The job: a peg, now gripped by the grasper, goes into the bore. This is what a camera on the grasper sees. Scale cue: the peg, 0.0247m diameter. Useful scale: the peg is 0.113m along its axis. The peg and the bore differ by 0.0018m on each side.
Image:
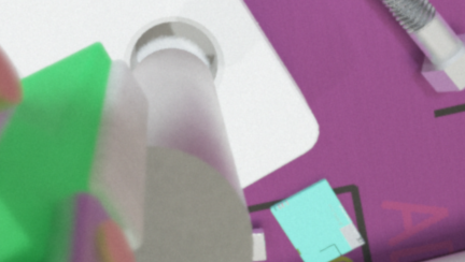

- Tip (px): (171, 90)
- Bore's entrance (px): (173, 66)
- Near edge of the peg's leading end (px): (176, 48)
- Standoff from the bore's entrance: 22 mm
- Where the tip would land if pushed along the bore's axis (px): (173, 70)
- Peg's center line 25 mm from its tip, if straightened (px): (168, 120)
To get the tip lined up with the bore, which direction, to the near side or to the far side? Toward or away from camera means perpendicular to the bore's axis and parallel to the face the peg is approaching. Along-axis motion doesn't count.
Near side
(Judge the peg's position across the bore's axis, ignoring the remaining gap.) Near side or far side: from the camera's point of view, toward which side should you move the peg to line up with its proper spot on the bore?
Near side
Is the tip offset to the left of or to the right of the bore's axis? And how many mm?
0 mm
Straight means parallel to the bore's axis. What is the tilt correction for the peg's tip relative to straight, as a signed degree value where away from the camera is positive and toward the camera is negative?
-8°
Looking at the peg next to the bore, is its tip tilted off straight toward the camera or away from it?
Its tip is tilted off away from the camera.
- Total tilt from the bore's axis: 8°
